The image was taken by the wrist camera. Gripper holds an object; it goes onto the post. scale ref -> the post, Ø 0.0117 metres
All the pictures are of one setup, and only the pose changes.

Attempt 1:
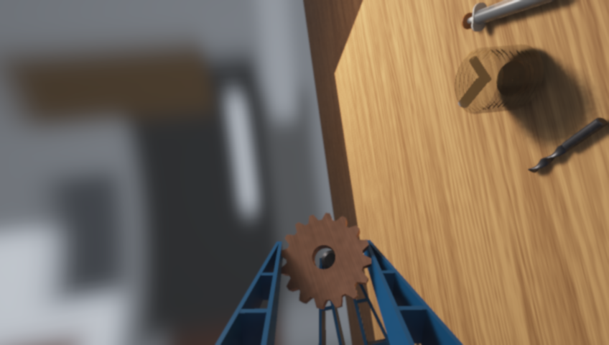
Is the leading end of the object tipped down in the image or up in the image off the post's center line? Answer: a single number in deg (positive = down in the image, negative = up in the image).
2
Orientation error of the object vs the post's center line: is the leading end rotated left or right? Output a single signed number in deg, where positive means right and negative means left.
1
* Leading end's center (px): (325, 259)

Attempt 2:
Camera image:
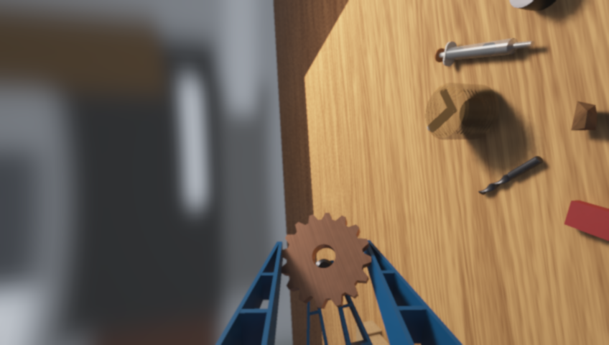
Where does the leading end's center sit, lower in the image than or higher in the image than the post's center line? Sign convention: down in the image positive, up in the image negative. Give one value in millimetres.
-3
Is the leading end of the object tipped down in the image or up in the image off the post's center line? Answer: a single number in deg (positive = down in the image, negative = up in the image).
5
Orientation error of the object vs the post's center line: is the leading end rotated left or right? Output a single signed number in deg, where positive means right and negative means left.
13
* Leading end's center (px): (326, 259)

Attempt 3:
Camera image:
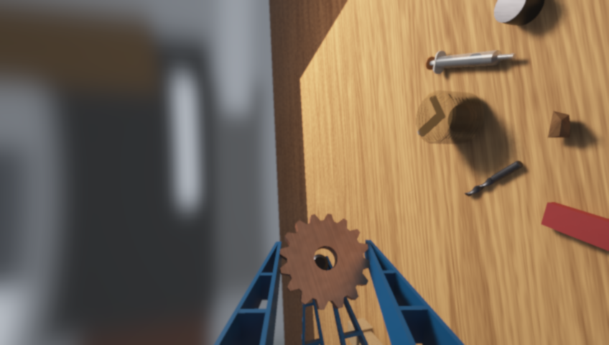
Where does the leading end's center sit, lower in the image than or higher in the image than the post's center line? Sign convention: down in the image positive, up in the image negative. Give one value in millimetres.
2
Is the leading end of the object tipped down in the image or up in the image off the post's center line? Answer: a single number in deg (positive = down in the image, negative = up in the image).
0
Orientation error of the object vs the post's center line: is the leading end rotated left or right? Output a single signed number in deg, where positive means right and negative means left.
-5
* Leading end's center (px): (323, 260)

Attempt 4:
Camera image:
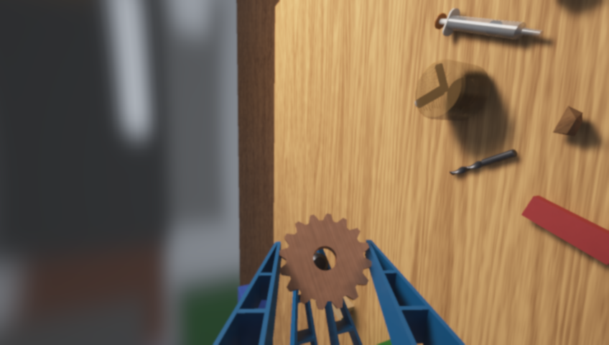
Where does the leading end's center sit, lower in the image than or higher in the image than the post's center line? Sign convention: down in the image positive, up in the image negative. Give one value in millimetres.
-3
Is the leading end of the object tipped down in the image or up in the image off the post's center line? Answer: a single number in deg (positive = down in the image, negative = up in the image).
13
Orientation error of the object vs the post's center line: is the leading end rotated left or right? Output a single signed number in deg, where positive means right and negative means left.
11
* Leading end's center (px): (324, 260)

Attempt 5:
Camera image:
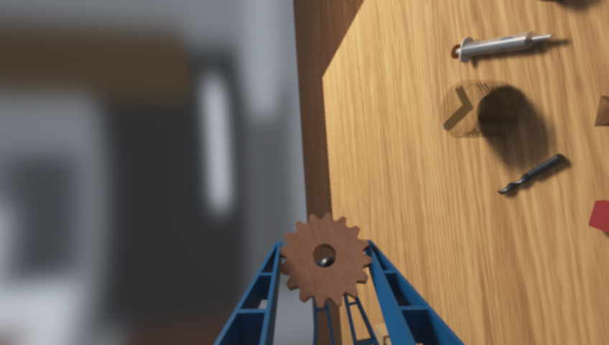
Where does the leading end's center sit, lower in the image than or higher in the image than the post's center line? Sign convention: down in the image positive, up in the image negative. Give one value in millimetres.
-1
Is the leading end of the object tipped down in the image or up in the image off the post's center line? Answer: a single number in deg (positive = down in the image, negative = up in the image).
6
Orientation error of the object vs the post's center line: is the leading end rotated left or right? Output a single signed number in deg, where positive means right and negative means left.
1
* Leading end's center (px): (324, 259)

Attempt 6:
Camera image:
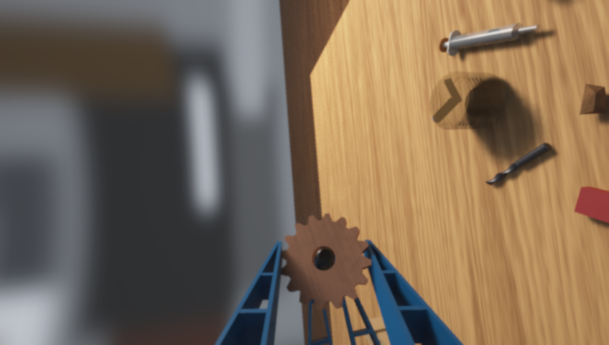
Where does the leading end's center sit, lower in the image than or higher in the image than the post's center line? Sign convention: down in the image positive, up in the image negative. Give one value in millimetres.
4
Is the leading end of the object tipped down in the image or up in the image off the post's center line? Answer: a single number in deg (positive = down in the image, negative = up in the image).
0
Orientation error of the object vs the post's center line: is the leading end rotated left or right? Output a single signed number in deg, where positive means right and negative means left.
9
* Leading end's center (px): (325, 260)
